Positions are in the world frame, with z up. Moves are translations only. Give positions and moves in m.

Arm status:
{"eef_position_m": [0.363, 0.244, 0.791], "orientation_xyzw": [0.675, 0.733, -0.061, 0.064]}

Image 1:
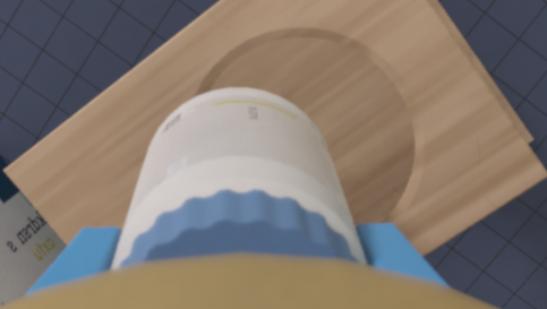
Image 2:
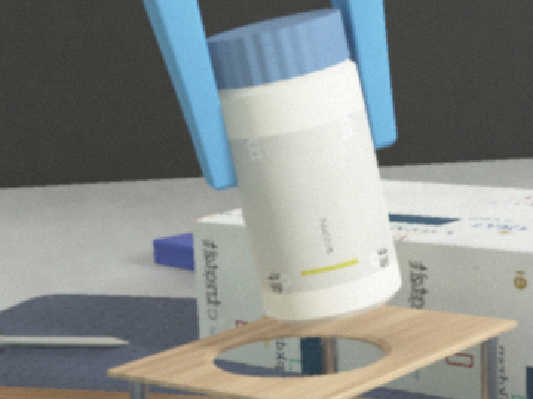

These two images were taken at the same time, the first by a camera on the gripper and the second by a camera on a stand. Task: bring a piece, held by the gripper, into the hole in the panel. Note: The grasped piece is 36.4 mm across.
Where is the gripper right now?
[0.363, 0.244, 0.791]
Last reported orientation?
[0.675, 0.733, -0.061, 0.064]
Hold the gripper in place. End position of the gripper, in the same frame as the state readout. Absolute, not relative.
[0.363, 0.244, 0.791]
